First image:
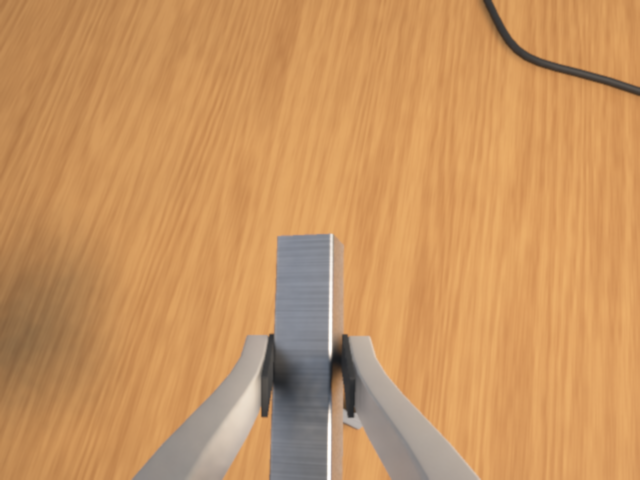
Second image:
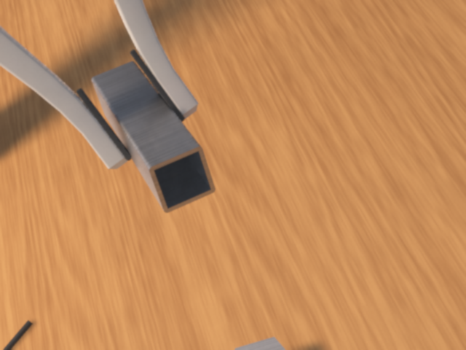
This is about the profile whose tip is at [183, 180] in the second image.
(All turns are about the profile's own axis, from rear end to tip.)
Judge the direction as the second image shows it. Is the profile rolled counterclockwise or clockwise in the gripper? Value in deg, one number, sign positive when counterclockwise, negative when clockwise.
-15
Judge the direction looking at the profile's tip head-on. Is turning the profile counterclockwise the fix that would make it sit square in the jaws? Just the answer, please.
yes
